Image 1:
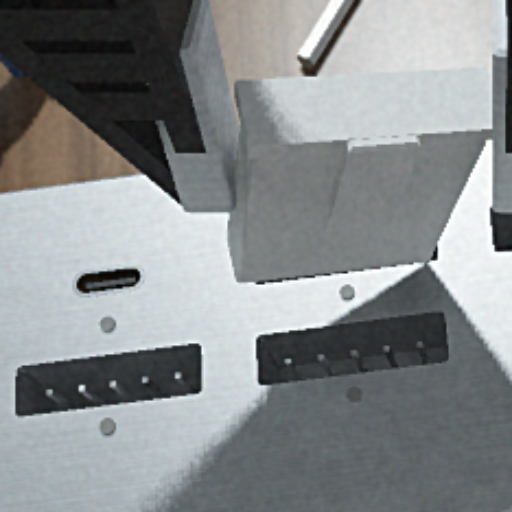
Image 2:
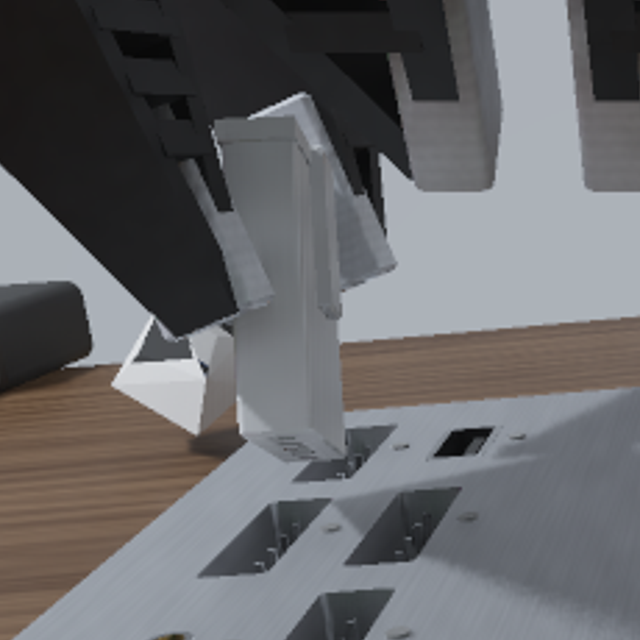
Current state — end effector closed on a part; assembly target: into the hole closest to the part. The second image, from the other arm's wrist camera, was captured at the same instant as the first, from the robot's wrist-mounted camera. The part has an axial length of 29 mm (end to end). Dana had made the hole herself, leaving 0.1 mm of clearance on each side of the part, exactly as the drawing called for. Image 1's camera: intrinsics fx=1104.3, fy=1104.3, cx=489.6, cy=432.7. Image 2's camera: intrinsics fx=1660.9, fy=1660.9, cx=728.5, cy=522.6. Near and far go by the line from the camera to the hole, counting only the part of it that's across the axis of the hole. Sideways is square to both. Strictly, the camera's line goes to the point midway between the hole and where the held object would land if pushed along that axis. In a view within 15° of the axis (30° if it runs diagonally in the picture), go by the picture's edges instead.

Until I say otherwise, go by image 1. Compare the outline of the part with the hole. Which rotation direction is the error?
Counterclockwise
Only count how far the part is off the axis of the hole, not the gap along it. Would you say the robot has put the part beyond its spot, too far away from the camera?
No
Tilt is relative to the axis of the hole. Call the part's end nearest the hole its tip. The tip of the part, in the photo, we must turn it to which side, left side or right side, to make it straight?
right
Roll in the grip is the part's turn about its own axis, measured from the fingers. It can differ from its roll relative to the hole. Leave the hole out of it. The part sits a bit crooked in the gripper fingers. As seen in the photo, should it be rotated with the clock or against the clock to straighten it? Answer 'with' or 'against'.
with
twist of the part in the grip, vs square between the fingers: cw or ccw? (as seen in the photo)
ccw
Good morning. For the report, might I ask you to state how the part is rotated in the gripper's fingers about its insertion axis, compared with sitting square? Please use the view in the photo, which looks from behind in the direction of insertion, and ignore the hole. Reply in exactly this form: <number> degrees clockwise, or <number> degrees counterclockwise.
16 degrees counterclockwise
